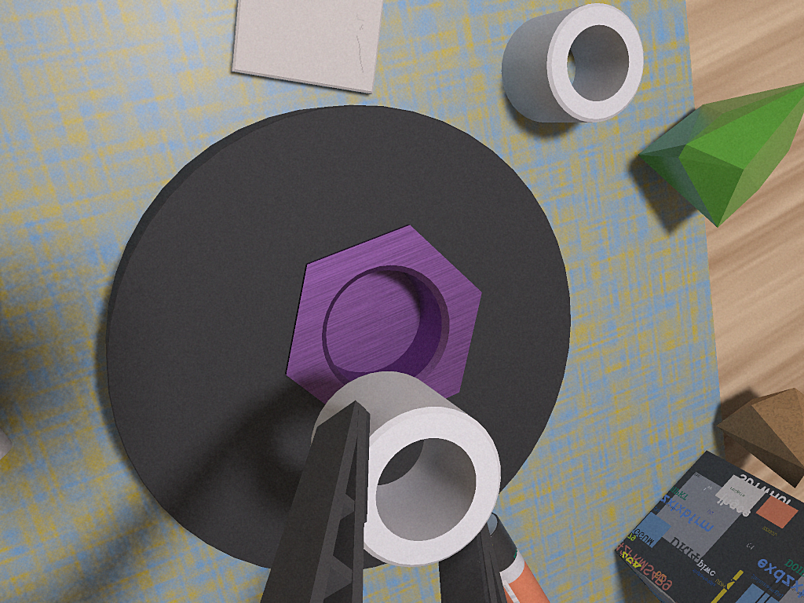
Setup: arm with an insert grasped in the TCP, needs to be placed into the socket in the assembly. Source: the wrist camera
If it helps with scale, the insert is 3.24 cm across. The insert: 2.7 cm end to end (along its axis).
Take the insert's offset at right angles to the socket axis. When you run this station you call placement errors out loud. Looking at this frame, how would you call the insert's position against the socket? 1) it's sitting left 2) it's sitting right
1

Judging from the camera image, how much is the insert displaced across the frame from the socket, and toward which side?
18 mm toward the left

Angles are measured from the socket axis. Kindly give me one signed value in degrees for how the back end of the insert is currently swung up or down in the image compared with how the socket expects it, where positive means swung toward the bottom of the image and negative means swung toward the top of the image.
-2°

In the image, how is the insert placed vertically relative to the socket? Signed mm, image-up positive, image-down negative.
-12 mm

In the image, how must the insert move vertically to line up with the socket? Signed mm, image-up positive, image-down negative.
+12 mm

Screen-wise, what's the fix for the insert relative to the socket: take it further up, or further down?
Take it further up on the screen.
